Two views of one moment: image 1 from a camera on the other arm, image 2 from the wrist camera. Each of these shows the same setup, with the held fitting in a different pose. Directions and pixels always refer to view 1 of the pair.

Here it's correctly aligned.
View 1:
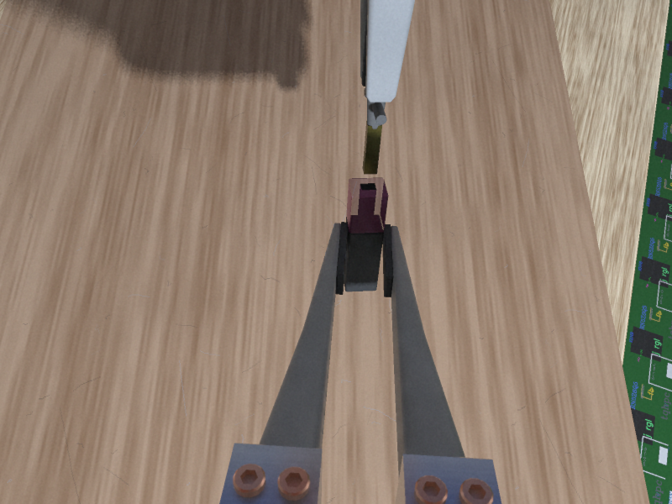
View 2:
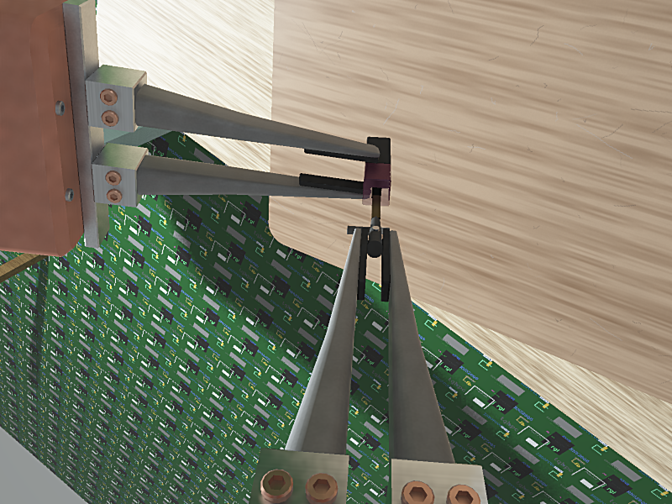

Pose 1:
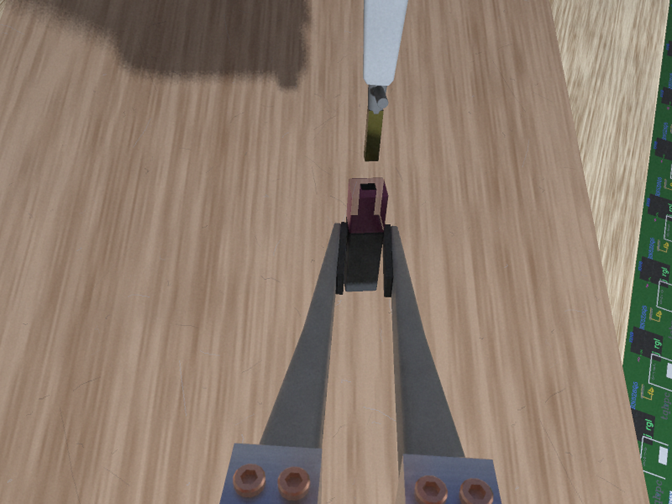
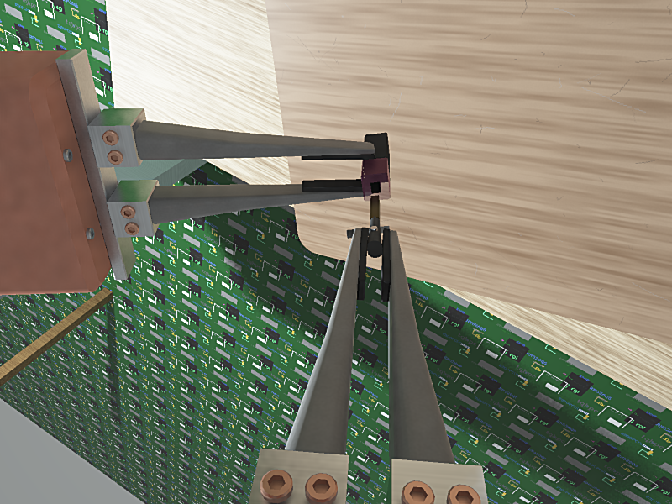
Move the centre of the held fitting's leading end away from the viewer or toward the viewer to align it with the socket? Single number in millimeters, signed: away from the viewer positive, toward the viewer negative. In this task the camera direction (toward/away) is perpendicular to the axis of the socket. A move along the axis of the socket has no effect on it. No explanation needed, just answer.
-0.1

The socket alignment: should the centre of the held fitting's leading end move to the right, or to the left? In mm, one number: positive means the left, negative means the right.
0.0

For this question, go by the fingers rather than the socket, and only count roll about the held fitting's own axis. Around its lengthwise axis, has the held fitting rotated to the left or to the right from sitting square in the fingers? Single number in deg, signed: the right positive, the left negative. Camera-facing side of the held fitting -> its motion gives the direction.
10

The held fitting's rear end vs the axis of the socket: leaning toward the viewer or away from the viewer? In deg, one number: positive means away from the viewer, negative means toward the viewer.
1

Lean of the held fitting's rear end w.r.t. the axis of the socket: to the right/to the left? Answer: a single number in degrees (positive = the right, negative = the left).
0

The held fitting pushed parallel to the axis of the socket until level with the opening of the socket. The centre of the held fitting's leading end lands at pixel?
[368, 186]

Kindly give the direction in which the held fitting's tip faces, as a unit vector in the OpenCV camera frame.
[-0.04, 0.75, 0.67]

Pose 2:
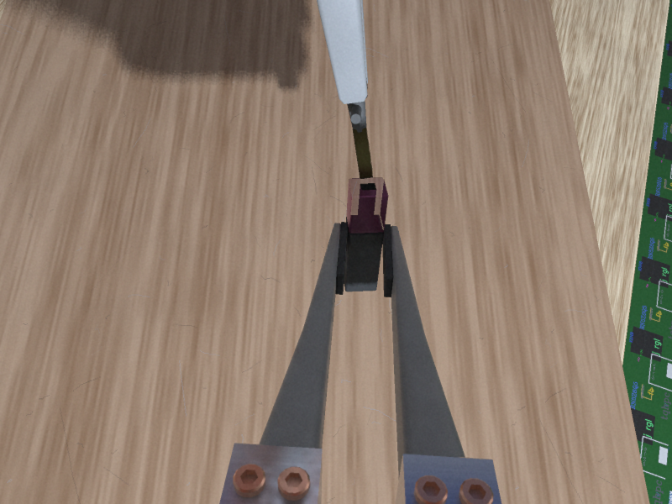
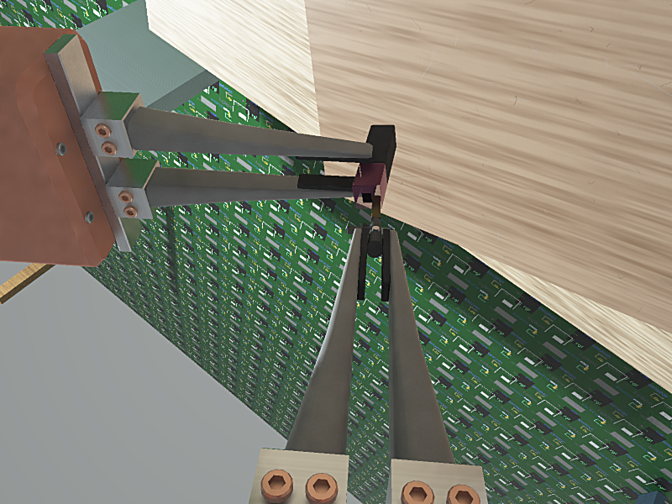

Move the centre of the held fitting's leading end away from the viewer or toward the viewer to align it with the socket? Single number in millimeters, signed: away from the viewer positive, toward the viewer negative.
-3.8

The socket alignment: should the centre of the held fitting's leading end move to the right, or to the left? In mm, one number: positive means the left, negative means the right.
-0.9

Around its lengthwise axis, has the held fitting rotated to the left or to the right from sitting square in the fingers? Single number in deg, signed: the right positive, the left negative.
0

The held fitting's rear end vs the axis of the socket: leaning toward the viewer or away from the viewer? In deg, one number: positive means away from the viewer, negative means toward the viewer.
7

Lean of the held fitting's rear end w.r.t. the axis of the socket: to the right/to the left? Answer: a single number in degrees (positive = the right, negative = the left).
-12

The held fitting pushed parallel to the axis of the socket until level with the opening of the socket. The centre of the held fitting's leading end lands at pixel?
[366, 179]

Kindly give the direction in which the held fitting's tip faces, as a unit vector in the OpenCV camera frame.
[0.16, 0.82, 0.55]

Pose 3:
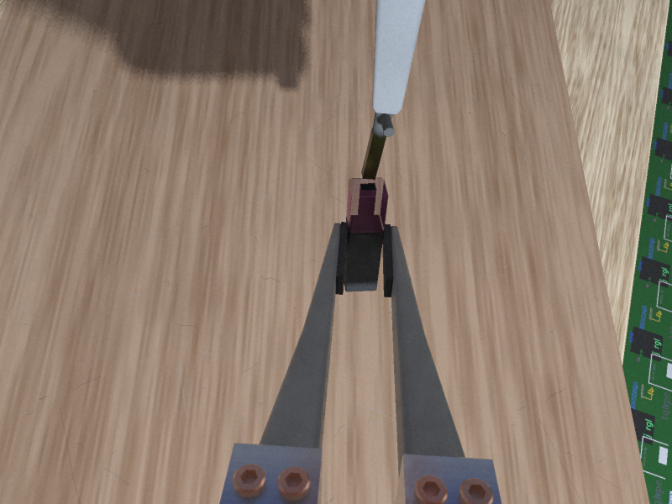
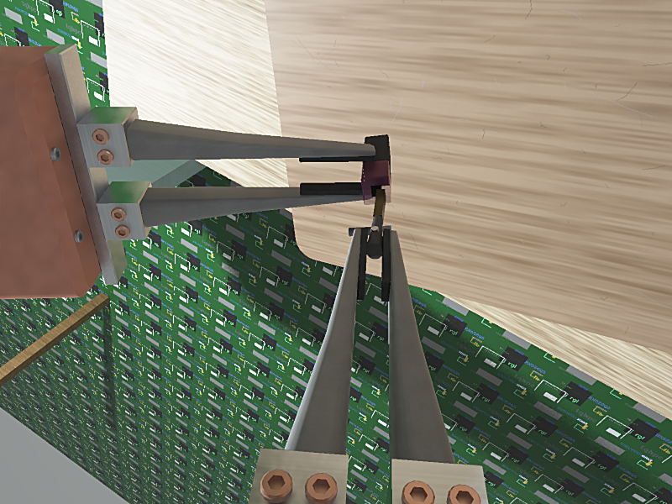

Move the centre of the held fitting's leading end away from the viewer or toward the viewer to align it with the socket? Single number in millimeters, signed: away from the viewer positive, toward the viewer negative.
-2.0

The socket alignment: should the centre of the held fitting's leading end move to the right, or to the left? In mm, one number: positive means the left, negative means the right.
-0.4

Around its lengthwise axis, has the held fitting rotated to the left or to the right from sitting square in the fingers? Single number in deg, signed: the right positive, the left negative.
10

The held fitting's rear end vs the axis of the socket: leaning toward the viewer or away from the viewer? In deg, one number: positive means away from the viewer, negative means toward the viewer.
-3

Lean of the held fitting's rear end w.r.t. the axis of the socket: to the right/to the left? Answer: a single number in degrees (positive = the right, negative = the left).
7

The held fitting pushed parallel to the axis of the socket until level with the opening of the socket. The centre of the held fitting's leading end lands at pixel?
[367, 183]

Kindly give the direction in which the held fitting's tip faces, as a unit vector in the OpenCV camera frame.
[-0.16, 0.69, 0.71]
